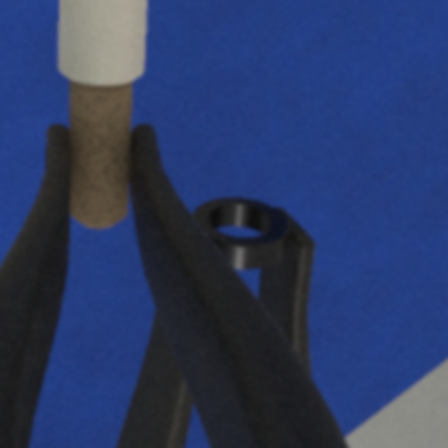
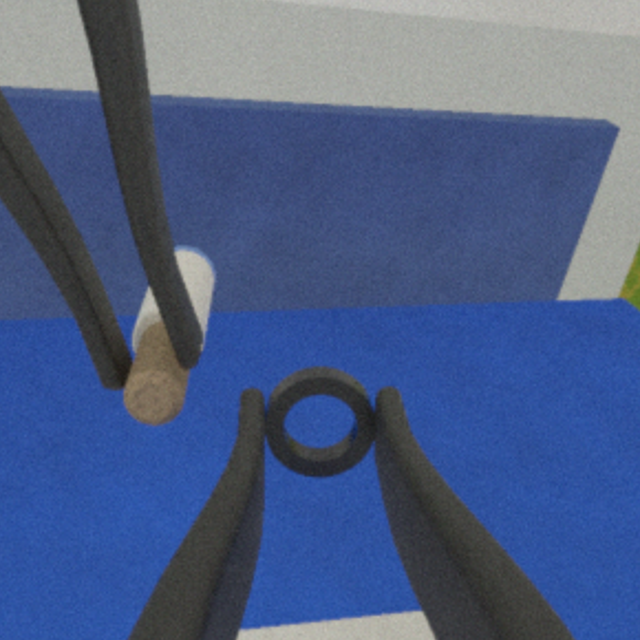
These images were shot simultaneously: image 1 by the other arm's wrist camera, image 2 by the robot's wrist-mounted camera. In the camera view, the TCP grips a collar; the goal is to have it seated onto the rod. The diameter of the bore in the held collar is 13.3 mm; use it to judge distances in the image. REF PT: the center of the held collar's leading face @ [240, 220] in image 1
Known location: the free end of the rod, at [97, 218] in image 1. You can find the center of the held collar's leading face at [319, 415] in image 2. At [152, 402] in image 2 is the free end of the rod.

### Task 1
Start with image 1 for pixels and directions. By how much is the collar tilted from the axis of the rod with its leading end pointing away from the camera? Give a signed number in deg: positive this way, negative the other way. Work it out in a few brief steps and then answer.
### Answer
Leading end at [240, 220]
10 mm back along its center line: [236, 261]
If it were straight, that would be at [236, 261]
The difference has a component of 0.0 px toward the camera
At about 2.6 px/mm, that's 0.0 / 2.6 = 0.0 mm
Its tail end leans asin(0.0 / 10) = 0° that way
Answer: 0

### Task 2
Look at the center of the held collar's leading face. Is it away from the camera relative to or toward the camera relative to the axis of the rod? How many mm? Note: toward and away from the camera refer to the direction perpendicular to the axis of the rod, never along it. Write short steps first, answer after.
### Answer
Image 1: leading end at [240, 220], rod at [97, 218]
Image 2: leading end at [319, 415], rod at [152, 402]
Let g be the gap along the axis, d the offset away from image 1's camera, and s the offset to the right in image 1
s ≈ 28.4 mm
In image 1 it looks -0.5 mm out along the axis: 0.86 g - 0.5 d + 0.04 s = -0.5
In image 2 it looks -4.9 mm out along the axis: 0.43 g + 0.68 d - 0.59 s = -4.9
Solving: g = 6.0 mm, d = 13.6 mm
Answer: away, 13.6 mm
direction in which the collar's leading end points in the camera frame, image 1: [0.01, -0.93, -0.37]
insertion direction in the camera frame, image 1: [0.01, -0.93, -0.37]
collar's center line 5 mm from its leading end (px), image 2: [320, 427]
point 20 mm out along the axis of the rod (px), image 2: [140, 450]
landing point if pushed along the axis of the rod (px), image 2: [317, 402]
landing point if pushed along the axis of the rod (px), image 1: [242, 195]
